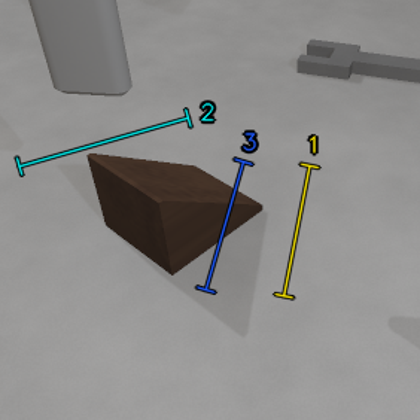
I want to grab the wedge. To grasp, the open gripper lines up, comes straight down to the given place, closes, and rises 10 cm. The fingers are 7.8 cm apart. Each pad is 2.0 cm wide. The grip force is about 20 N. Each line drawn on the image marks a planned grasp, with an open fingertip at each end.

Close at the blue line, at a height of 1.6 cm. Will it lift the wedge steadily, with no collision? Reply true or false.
false
